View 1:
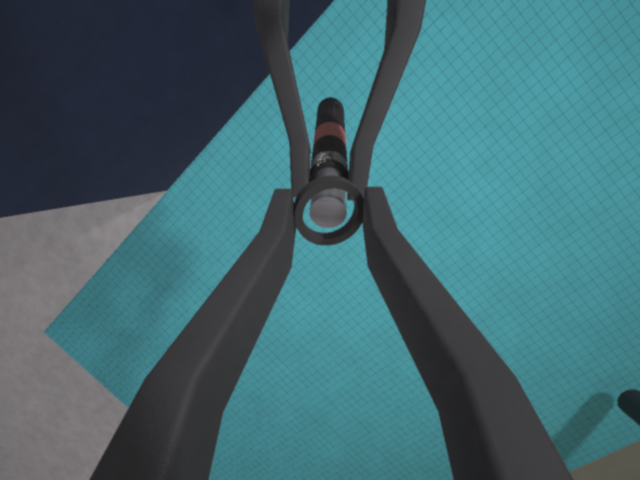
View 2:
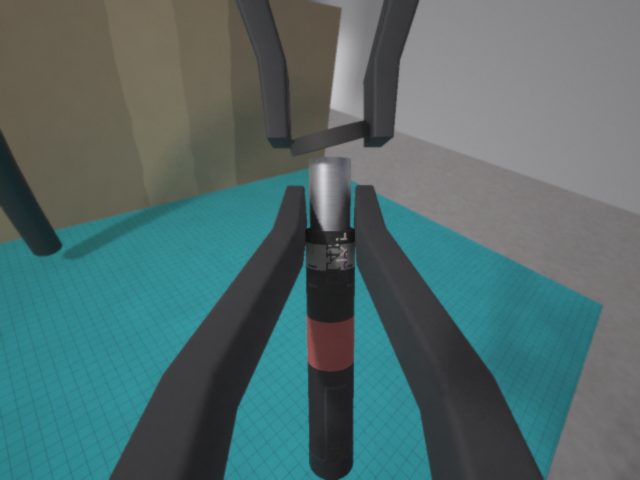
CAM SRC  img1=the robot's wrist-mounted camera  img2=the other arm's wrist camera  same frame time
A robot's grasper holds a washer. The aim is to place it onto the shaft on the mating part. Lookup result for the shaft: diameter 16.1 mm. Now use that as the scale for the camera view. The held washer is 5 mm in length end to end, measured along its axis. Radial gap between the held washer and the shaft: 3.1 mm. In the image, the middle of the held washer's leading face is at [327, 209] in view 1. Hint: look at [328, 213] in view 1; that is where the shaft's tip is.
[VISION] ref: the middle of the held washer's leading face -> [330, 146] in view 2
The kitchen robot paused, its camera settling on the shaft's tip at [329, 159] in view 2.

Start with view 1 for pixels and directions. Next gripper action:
Swing the washer's rear end 14° left and 8° farther from the camera, pivoting on its leading end. Move the washer 5.0 mm farther from the camera. Then slide it straight on.
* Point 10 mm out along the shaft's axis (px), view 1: [327, 227]
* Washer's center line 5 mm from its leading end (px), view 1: [330, 214]
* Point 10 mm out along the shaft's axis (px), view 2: [329, 131]
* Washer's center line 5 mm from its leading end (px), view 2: [327, 132]
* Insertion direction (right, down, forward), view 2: [0.01, 0.98, 0.18]
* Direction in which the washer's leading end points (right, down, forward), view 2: [0.25, 0.92, 0.30]
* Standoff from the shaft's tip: 4.0 mm
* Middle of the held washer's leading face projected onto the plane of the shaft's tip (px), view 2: [330, 157]
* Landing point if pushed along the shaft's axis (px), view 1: [327, 203]

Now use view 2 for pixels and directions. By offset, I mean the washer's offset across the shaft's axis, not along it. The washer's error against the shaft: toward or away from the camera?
Toward

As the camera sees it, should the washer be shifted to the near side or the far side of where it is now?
the far side
